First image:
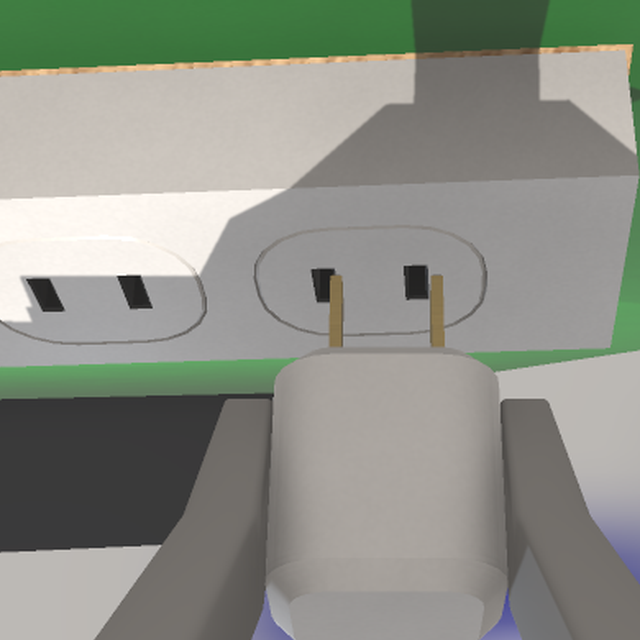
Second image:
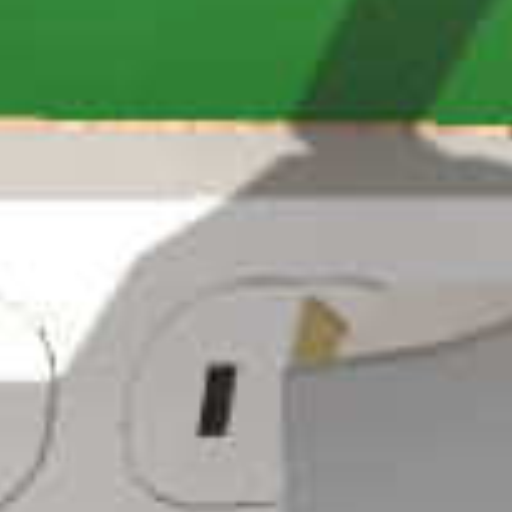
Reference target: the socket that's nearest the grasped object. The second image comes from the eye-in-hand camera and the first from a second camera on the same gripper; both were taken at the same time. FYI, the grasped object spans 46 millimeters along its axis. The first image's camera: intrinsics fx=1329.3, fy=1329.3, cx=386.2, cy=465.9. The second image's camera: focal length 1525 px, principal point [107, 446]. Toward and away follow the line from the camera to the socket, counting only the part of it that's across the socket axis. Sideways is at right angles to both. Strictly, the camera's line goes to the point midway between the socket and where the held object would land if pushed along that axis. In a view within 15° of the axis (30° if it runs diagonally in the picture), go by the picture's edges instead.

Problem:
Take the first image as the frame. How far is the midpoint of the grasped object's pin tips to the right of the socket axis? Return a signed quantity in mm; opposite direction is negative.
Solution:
2.1
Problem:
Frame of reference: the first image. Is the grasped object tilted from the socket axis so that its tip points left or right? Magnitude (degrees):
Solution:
0°
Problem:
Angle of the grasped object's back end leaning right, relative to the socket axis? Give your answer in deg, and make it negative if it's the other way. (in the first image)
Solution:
0
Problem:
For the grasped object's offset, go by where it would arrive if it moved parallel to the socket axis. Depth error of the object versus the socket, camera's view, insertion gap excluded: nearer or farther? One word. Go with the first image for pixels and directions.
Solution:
nearer
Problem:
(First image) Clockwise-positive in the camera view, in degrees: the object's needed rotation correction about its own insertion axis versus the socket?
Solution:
-3°
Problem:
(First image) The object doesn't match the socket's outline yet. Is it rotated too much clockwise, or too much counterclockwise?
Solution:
It's rotated too much clockwise.
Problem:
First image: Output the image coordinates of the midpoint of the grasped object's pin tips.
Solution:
[386, 287]
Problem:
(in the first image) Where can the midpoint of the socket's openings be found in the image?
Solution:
[371, 284]
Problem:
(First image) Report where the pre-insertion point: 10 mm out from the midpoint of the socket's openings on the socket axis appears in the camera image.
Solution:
[370, 344]
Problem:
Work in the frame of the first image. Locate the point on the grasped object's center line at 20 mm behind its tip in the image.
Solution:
[386, 423]
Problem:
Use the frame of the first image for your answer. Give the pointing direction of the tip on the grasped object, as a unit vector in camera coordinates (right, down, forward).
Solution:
[0.00, -0.89, 0.46]
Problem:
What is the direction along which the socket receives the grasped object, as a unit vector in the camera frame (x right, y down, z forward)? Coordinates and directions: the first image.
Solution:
[0.00, -0.89, 0.46]
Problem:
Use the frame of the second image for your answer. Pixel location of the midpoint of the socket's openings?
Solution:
[275, 397]
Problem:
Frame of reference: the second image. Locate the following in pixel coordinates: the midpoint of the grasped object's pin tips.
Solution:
[362, 328]
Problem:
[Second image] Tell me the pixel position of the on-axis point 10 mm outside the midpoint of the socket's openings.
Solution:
[318, 444]
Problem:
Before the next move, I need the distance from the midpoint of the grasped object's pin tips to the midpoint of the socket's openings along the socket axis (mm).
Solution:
8.8
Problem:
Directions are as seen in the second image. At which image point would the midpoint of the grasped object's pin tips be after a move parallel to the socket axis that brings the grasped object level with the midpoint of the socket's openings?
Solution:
[320, 291]
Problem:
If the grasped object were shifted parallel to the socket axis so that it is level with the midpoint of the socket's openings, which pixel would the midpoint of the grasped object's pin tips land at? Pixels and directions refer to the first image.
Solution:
[386, 232]
